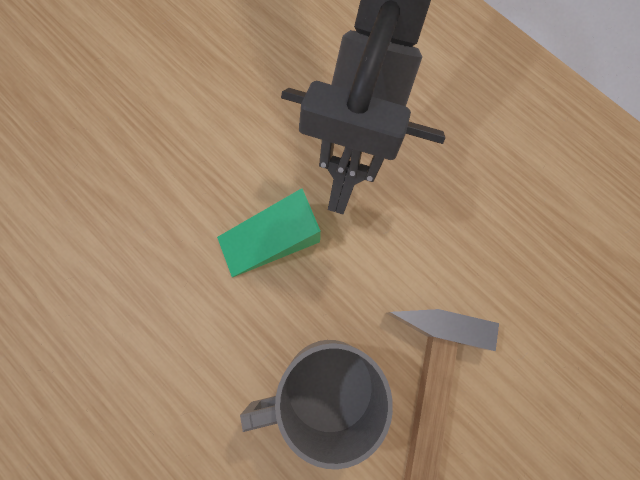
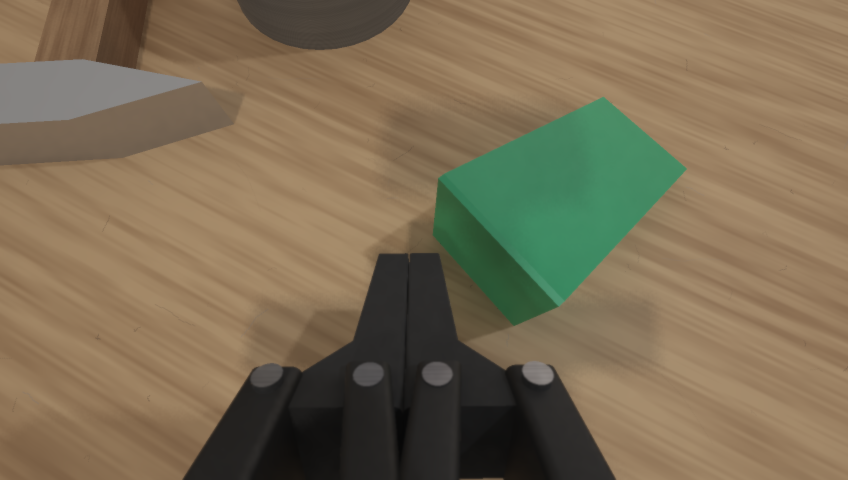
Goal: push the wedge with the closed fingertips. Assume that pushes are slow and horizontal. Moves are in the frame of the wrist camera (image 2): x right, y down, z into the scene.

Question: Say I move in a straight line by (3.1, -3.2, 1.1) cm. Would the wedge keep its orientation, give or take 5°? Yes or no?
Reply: No

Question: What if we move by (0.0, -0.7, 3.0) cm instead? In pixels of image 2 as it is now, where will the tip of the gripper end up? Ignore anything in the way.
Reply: (412, 253)

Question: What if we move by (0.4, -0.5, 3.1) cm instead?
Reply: (425, 259)
